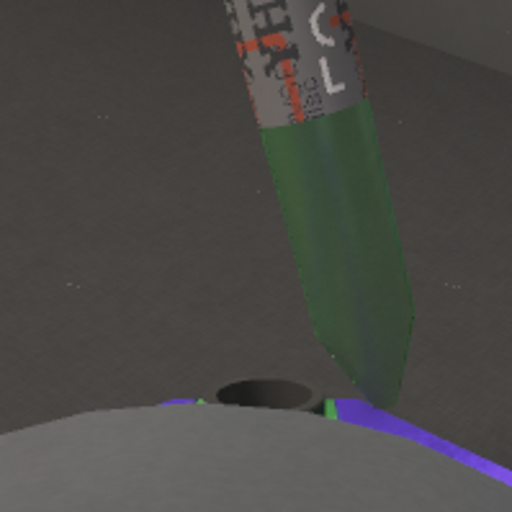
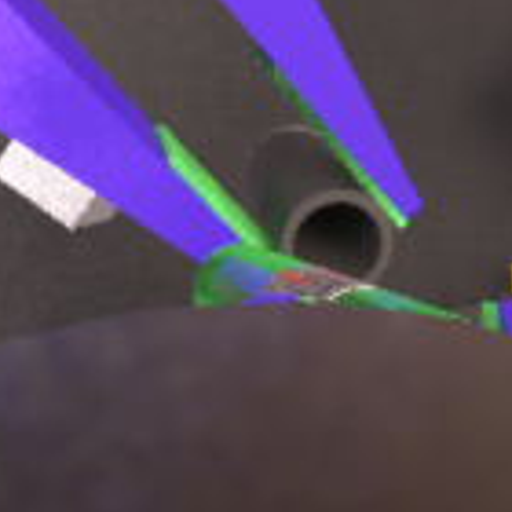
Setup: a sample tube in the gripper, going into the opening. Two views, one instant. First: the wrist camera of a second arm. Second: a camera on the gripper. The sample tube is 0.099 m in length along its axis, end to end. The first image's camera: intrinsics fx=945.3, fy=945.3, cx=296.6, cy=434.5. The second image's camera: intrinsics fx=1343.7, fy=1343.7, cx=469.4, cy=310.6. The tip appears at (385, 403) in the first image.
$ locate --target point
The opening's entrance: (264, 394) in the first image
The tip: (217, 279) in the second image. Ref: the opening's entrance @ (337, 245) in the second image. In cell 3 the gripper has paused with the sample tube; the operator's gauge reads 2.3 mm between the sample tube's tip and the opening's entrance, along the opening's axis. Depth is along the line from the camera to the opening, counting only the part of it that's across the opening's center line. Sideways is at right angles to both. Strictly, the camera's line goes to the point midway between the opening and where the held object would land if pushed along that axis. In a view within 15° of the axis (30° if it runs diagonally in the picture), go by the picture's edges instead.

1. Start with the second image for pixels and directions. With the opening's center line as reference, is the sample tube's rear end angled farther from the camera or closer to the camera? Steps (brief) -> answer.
Tip at (217, 279)
20 mm back along its center line: (248, 293)
If it were straight, that would be at (230, 318)
The difference has a component of 13.5 px closer to the camera
At about 5.32 px/mm, that's 13.5 / 5.32 = 2.5 mm
Its rear end leans asin(2.5 / 20) = 7° that way, so its tip points farther from the camera
Answer: closer

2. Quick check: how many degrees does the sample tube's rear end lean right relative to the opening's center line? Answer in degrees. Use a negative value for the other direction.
13
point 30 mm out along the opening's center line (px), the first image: (262, 229)
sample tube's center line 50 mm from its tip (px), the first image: (312, 107)
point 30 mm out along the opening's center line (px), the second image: (371, 301)
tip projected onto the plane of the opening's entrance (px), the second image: (215, 275)
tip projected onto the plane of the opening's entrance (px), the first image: (384, 416)
